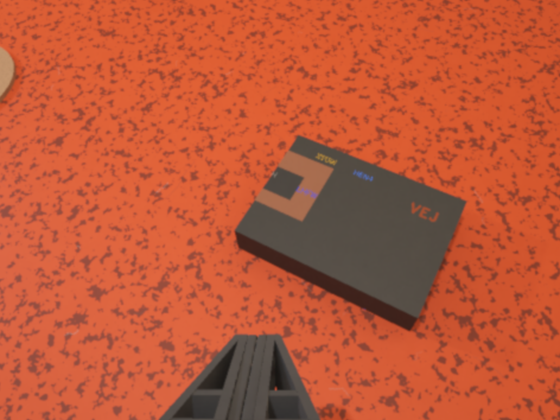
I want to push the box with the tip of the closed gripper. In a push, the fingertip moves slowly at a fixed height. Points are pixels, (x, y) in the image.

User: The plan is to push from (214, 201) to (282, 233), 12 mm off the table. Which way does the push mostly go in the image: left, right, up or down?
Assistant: right

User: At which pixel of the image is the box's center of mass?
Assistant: (349, 225)

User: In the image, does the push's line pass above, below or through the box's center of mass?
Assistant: Below it

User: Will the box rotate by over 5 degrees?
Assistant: Yes.
